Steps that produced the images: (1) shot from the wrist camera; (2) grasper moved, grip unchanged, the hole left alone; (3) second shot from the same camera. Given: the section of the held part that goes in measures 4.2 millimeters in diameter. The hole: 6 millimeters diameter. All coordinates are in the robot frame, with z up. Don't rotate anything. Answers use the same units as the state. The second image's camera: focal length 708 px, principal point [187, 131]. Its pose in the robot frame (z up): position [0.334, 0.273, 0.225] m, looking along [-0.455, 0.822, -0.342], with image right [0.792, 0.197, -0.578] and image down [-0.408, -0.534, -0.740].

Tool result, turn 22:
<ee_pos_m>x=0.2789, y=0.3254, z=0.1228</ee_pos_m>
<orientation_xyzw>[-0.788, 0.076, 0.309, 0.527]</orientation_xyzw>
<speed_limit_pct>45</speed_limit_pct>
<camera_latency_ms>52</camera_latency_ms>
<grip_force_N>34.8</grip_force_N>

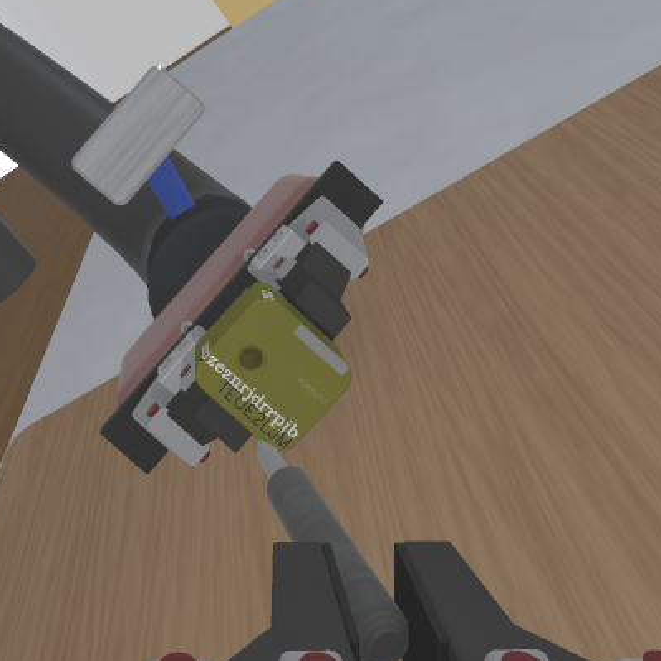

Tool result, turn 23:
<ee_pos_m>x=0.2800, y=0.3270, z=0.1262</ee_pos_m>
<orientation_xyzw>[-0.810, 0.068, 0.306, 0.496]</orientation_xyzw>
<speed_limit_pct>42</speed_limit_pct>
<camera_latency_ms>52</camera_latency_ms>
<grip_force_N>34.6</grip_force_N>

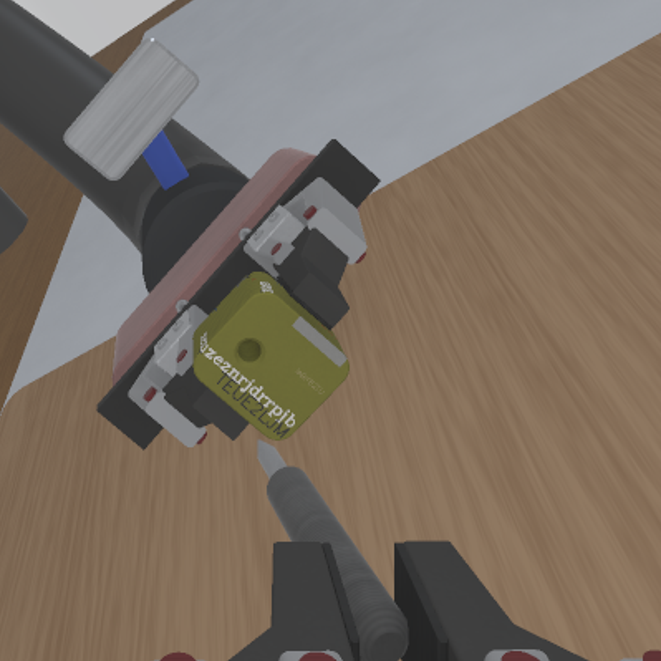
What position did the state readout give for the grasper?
x=0.2800, y=0.3270, z=0.1262
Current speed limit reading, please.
42%
